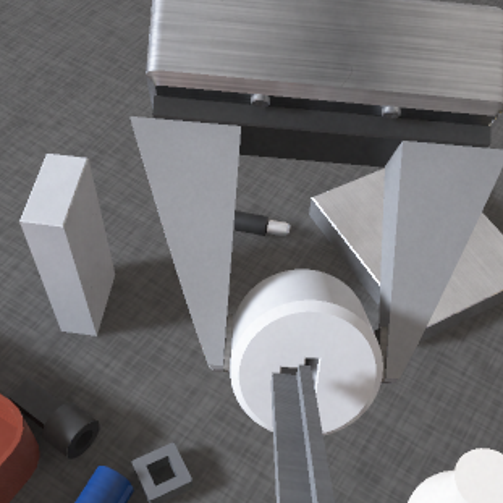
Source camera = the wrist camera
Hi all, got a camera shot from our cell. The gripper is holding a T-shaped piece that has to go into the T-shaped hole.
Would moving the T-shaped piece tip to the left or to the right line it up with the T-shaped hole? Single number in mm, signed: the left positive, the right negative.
-2.4

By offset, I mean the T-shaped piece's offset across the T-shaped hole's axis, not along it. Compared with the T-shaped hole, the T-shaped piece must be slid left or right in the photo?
Right

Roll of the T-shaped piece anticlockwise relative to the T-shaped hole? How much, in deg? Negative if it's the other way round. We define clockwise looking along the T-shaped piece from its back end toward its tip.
-3

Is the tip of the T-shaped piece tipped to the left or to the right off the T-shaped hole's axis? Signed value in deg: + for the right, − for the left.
1

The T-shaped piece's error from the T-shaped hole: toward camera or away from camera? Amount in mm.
Toward camera, 2.1 mm.

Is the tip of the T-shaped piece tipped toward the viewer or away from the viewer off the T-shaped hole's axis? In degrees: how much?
Away, 1 degree

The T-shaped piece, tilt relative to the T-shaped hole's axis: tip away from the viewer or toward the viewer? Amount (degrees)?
Away, 1 degree

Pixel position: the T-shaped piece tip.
[289, 379]

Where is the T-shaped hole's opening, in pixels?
[298, 374]

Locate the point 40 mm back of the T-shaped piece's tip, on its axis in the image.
[298, 468]

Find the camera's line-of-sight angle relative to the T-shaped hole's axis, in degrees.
26 degrees

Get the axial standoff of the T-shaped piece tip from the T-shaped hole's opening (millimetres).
6.4 mm

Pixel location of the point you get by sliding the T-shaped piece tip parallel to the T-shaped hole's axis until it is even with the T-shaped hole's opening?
[288, 368]

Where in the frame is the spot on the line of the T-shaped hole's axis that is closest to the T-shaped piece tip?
[300, 385]
